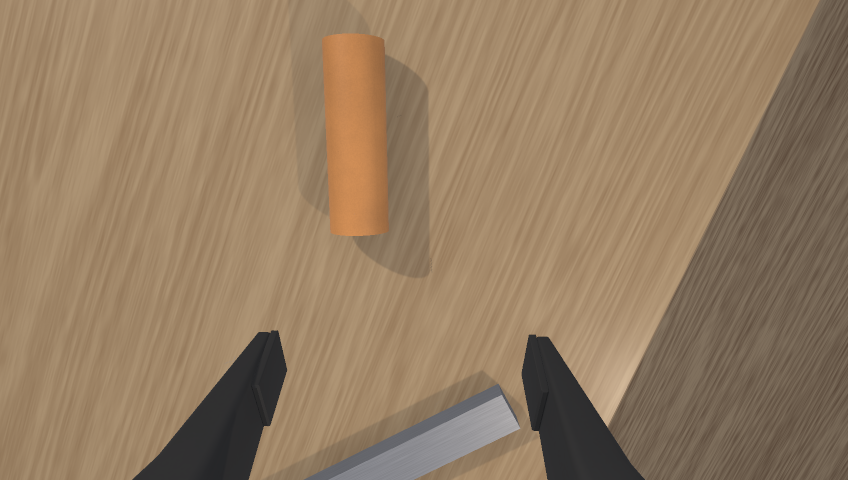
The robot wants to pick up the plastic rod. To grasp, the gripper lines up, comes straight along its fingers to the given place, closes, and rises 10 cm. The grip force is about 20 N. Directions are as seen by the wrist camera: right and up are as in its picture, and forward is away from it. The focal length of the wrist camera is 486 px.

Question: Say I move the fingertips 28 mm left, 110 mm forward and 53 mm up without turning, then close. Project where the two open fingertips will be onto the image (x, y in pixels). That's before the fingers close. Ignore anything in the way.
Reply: [290, 199] and [424, 201]

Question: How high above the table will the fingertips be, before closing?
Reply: 35 mm

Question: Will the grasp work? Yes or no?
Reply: No
